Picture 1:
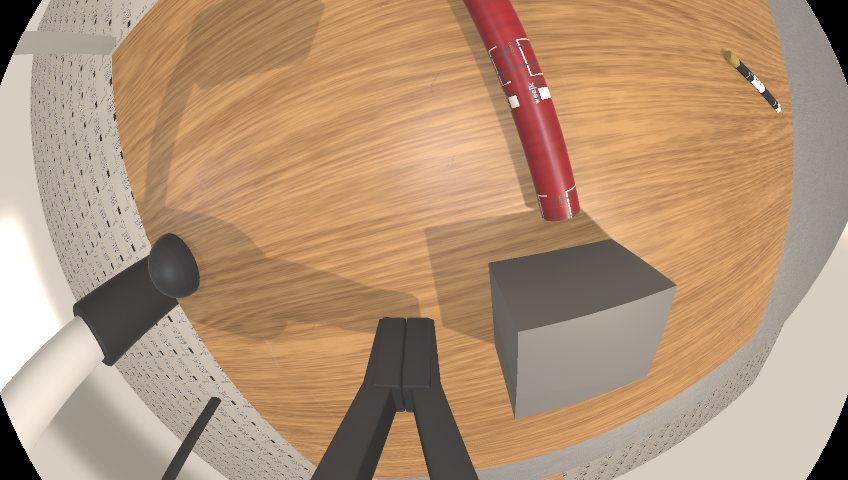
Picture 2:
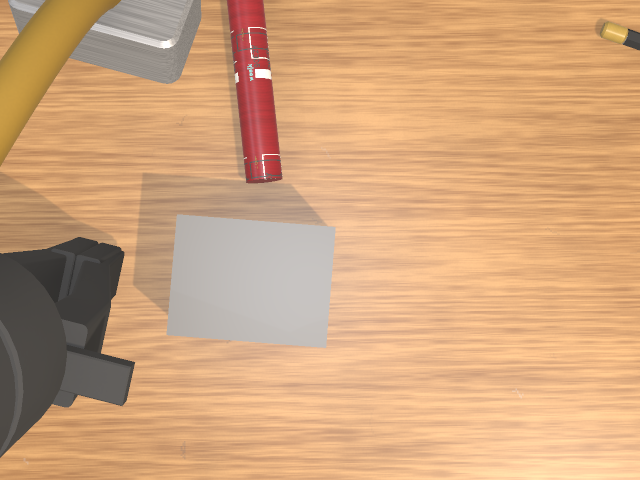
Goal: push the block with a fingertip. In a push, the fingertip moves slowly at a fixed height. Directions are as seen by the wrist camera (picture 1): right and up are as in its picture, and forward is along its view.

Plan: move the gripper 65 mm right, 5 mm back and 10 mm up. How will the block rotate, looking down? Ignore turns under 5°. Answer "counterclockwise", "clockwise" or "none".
none

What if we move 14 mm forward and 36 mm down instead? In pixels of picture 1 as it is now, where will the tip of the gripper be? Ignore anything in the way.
[410, 387]

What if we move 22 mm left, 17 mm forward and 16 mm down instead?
[367, 351]
